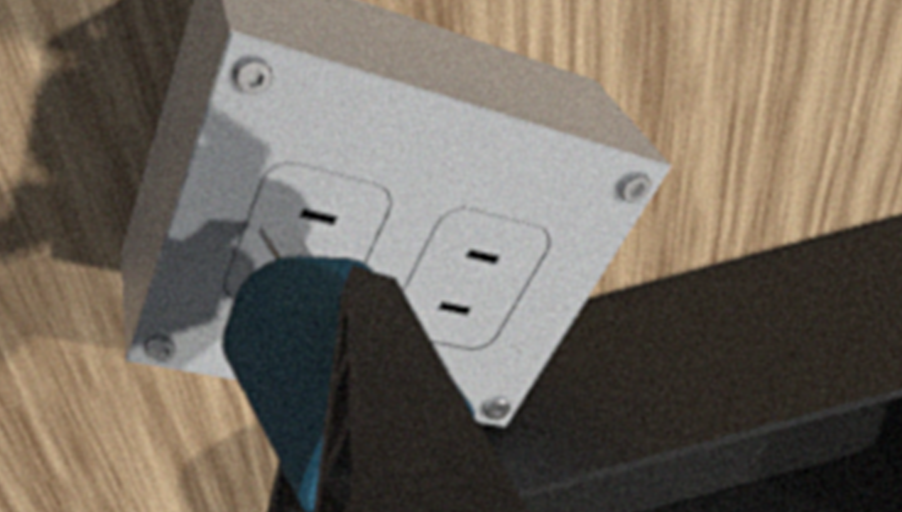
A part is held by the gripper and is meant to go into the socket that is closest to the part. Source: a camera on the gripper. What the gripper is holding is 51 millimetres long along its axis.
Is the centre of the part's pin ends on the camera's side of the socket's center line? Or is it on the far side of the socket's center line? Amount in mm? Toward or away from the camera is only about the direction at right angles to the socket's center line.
camera's side, 5.2 mm
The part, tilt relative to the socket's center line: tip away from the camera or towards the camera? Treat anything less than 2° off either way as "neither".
towards
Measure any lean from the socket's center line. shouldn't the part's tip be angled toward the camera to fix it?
no
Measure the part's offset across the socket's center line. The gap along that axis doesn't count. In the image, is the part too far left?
Yes
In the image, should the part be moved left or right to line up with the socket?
Right
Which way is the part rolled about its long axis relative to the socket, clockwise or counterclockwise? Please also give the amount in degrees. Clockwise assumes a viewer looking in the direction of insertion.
counterclockwise, 3°
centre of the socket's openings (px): [306, 245]
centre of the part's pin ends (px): [264, 259]
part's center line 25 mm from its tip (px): [321, 349]
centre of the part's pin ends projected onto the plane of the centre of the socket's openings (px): [258, 233]
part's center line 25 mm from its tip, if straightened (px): [285, 349]
